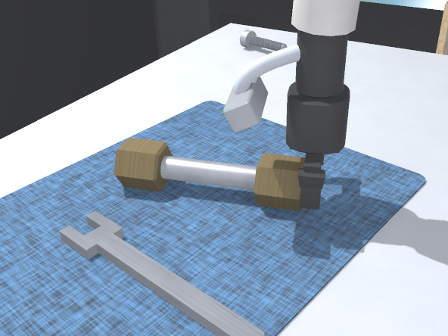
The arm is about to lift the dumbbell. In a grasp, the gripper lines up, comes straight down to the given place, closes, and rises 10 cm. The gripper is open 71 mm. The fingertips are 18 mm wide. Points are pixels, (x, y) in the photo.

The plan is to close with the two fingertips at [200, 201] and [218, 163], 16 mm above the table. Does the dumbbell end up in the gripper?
Yes
